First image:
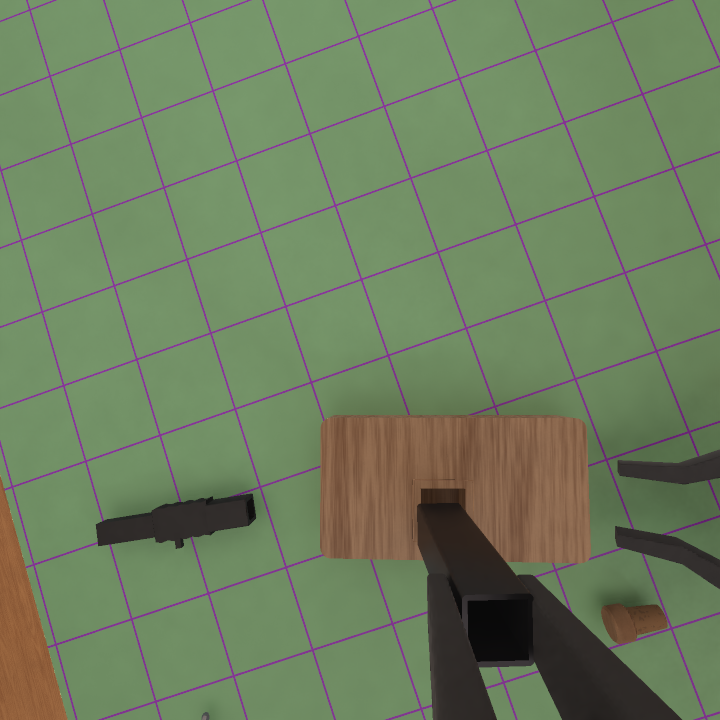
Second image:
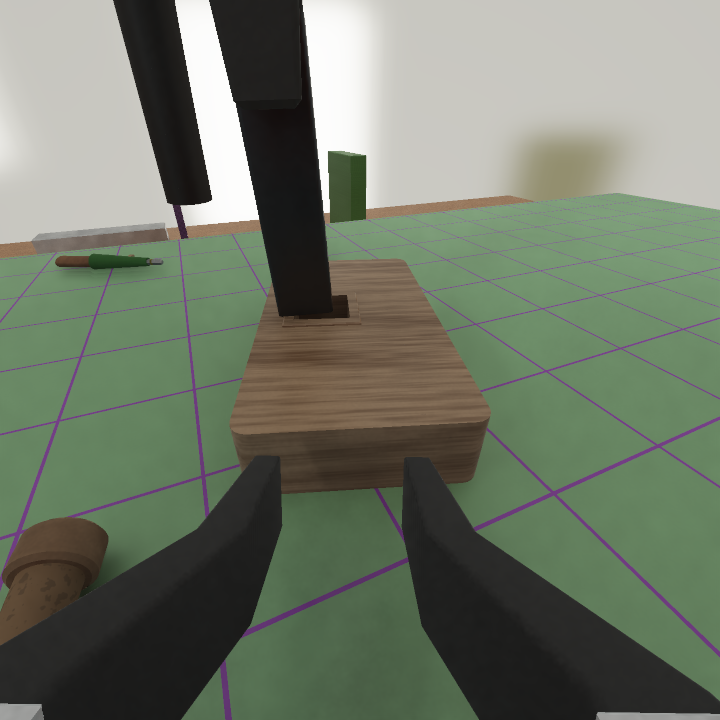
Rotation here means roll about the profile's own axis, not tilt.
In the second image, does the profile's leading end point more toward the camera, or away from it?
away
